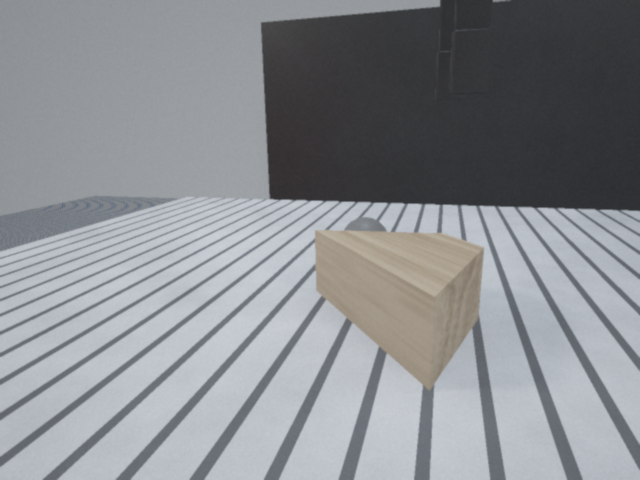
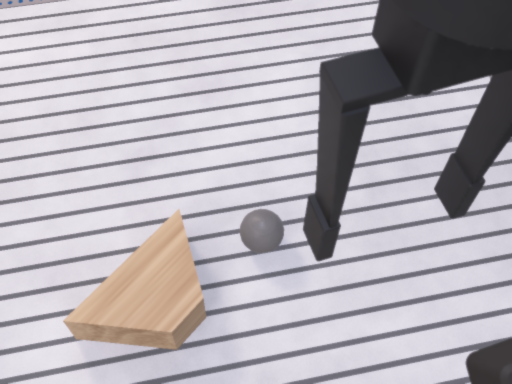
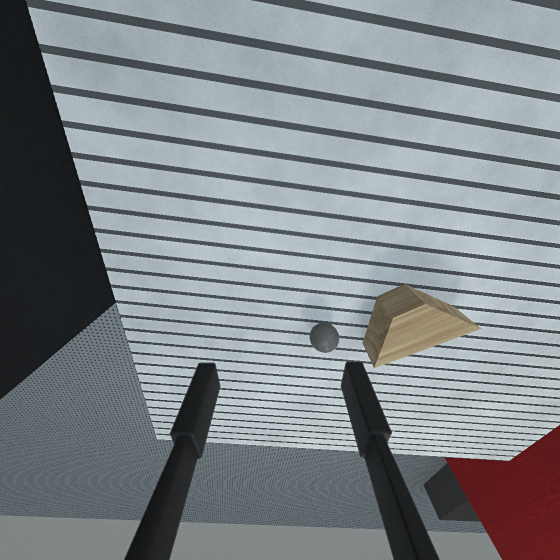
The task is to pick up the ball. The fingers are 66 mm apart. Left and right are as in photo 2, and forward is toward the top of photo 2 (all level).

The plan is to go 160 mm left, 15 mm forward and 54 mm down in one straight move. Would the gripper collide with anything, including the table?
No
